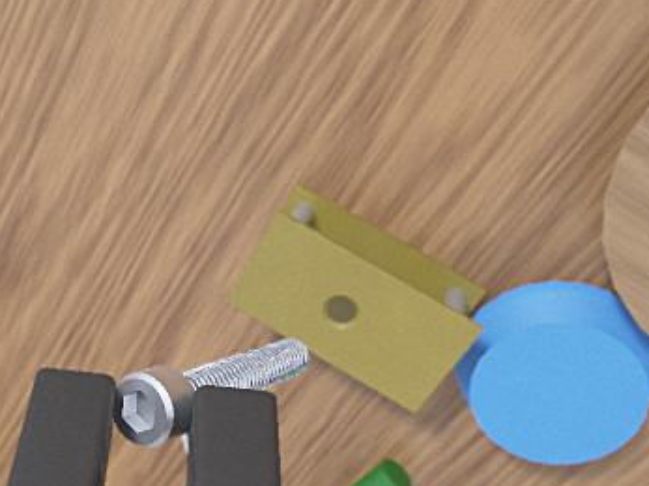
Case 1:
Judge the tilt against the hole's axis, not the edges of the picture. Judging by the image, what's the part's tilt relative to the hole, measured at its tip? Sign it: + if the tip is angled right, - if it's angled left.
20°
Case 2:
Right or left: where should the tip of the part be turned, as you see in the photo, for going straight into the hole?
left
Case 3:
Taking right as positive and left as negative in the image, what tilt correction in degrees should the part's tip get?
-20°
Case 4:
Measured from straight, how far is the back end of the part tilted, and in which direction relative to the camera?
9°, toward the camera
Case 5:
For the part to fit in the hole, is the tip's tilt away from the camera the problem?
Yes
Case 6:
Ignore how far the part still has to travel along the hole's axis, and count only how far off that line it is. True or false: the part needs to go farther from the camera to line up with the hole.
True
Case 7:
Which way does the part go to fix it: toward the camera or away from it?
Away from the camera, 32.7 mm.
